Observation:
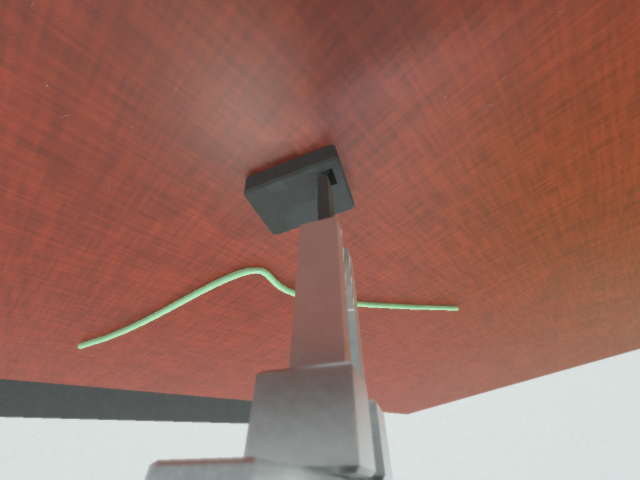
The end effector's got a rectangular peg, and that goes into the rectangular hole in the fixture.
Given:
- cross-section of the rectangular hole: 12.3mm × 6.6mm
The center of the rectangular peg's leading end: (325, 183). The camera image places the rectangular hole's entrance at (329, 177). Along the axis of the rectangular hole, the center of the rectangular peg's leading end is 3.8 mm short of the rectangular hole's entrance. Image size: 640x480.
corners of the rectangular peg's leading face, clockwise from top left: (317, 176), (327, 174), (332, 189), (323, 192)
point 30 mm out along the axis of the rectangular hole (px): (337, 208)
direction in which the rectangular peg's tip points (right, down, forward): [-0.02, -0.72, 0.69]
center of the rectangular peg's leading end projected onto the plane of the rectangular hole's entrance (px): (324, 180)
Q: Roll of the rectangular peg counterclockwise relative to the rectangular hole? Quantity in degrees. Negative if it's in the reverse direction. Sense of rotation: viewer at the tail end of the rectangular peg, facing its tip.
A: -2
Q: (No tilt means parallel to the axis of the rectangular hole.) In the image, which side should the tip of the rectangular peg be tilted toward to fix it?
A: Left
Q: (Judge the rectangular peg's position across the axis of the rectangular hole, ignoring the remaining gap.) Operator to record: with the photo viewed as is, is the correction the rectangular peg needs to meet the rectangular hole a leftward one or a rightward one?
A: Rightward
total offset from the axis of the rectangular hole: 3.7 mm
